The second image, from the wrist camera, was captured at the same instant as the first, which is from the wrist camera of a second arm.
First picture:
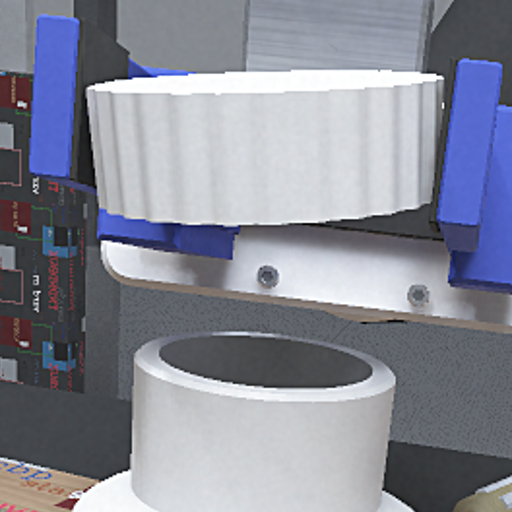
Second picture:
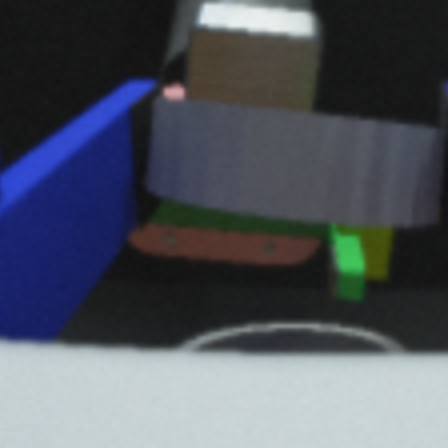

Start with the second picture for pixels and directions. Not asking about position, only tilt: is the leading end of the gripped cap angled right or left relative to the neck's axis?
Left

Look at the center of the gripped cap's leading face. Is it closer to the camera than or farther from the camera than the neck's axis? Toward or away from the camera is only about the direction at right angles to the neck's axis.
Farther

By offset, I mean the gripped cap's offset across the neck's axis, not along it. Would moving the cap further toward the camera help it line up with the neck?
Yes

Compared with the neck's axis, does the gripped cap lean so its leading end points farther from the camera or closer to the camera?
Closer

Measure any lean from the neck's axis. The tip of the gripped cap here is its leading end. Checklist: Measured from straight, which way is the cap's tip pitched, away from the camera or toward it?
The tip is pitched 3° toward the camera.
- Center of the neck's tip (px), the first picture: (266, 360)
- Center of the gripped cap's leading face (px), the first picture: (270, 196)
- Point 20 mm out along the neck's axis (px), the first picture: (277, 215)
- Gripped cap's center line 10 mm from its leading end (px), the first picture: (267, 114)
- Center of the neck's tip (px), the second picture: (289, 356)
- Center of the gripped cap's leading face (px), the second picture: (291, 203)
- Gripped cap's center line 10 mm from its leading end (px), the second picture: (299, 138)
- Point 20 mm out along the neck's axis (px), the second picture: (287, 227)
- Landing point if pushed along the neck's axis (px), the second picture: (294, 347)
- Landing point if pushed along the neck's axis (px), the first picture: (258, 367)

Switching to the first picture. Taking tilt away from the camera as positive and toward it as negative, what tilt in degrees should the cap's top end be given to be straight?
+2°

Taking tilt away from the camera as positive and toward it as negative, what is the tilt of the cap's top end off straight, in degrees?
-2°
